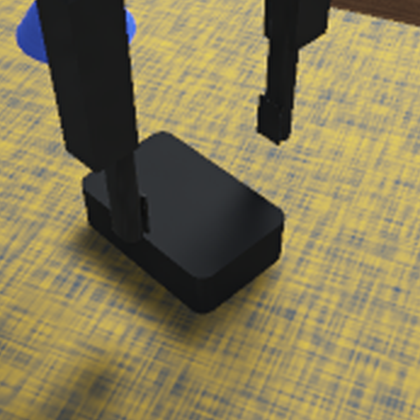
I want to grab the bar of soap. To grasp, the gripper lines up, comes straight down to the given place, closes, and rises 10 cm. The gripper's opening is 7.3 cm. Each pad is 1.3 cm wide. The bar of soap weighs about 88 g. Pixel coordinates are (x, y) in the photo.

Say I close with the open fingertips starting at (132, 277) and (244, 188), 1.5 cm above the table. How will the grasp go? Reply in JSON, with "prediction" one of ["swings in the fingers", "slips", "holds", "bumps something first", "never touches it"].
{"prediction": "holds"}
